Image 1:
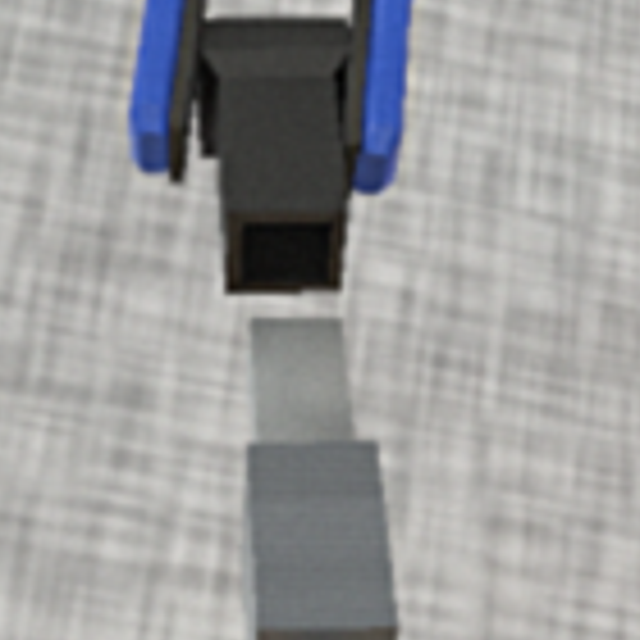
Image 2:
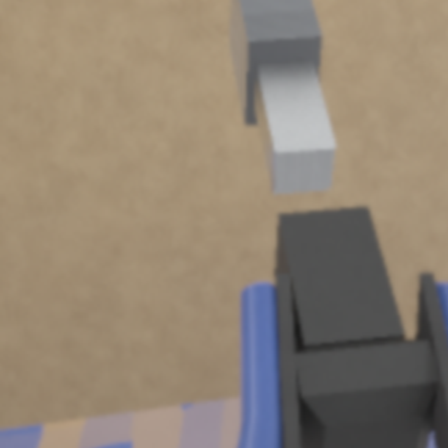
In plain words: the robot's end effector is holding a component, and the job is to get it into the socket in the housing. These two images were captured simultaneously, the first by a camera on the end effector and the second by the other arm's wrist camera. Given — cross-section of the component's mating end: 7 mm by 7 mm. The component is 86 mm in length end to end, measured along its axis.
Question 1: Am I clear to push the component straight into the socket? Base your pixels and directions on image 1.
Yes. It's lined up and straight, so guide it straight in.
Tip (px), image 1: x=293, y=346
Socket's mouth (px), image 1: x=285, y=253
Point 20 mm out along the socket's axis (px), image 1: x=302, y=449
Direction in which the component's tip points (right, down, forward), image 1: [-0.03, -0.74, 0.67]
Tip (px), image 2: x=304, y=171
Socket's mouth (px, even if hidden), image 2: x=320, y=240
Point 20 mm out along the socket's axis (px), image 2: x=289, y=109
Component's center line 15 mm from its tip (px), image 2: x=282, y=81
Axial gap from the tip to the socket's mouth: 9.9 mm
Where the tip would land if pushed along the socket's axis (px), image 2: x=320, y=240
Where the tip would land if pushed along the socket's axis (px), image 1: x=285, y=253
